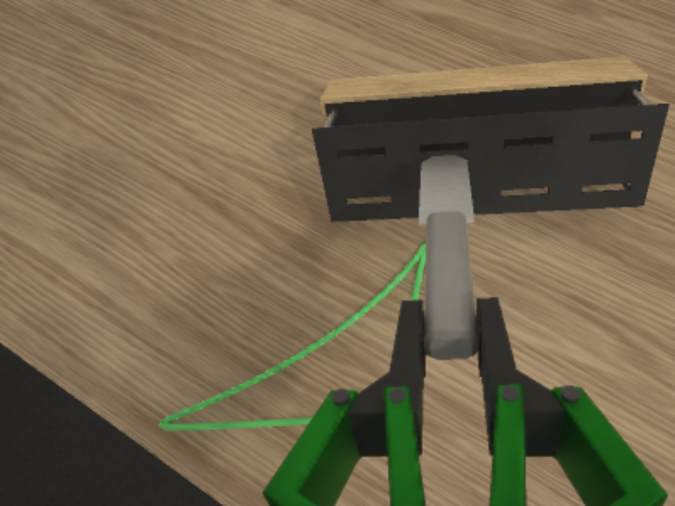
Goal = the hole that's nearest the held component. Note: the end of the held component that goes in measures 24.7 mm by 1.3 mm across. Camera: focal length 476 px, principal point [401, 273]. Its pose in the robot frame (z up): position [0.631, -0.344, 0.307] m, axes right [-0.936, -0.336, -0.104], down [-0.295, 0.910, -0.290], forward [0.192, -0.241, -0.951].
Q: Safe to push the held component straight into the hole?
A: Yes. It's lined up and straight, so slide it straight in.
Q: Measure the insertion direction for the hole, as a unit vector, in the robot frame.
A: [0.28, -0.77, -0.57]
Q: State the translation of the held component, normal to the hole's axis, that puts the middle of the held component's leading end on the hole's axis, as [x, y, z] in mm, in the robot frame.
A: [0.0, 0.0, 0.0]
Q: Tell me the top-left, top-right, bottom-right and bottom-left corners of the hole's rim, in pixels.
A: [419, 146], [467, 142], [467, 150], [419, 153]
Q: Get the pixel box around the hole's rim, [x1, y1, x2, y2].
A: [419, 142, 467, 153]
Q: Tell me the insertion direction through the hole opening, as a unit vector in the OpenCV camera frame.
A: [0.05, -0.62, 0.78]
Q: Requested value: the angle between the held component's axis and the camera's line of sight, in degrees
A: 24.5 degrees
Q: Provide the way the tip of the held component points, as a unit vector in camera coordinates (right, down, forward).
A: [0.05, -0.62, 0.78]
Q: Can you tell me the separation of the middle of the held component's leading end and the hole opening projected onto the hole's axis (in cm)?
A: 1.11 cm
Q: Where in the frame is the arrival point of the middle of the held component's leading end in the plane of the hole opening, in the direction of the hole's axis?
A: [443, 148]
